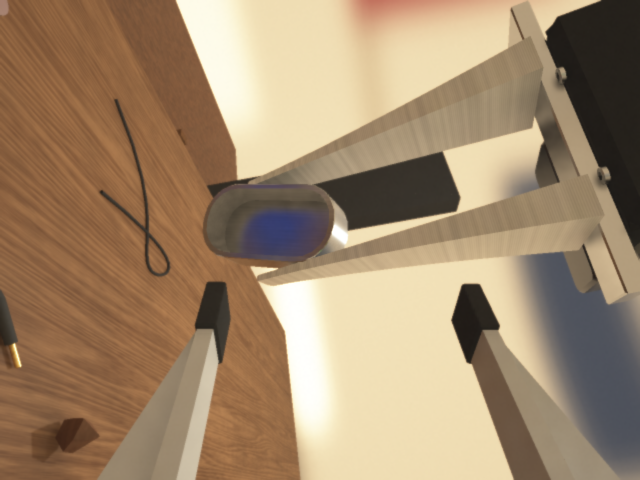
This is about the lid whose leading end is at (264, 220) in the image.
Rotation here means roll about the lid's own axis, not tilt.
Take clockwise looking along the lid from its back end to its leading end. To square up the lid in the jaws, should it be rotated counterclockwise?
No
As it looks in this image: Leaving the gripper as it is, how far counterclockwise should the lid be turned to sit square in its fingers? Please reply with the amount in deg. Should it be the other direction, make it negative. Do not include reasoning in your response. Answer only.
18
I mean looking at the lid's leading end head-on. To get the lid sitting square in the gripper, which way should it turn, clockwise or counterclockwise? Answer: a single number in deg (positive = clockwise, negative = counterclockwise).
-18
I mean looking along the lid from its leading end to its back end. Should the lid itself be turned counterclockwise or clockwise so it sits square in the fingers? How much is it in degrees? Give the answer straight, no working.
Counterclockwise, 18°
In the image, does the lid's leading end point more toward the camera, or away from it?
Toward
